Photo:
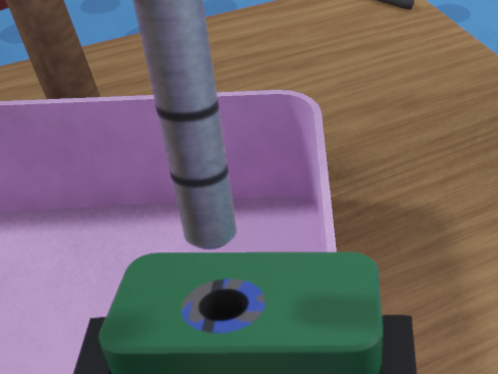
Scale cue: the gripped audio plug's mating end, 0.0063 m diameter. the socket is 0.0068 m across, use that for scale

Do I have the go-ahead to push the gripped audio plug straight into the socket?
Yes. It's lined up and straight, so push it straight in.
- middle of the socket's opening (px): (223, 304)
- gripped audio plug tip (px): (211, 239)
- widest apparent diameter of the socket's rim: 51 px
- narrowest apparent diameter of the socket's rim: 32 px
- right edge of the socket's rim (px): (248, 300)
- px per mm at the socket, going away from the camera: 4.7
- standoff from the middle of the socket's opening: 10.7 mm
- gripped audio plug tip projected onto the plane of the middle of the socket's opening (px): (223, 304)
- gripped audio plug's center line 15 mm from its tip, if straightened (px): (190, 122)
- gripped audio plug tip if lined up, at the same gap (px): (211, 239)
